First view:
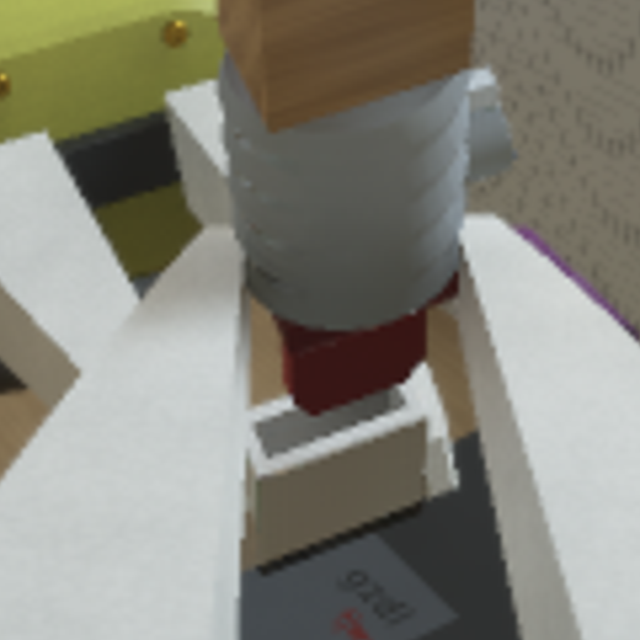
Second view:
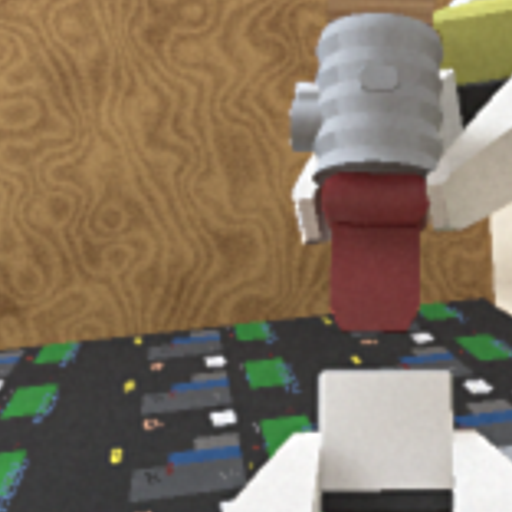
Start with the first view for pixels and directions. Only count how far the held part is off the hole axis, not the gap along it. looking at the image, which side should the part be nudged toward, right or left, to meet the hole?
left
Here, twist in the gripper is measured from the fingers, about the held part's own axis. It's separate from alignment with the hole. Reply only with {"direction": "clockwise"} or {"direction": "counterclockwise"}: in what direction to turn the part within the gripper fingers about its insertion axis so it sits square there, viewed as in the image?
{"direction": "clockwise"}
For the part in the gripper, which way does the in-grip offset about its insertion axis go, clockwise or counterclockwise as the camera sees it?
counterclockwise
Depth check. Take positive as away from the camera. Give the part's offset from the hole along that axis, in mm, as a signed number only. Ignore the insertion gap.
-2.2
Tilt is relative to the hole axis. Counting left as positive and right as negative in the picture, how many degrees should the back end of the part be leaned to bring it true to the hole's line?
-2°
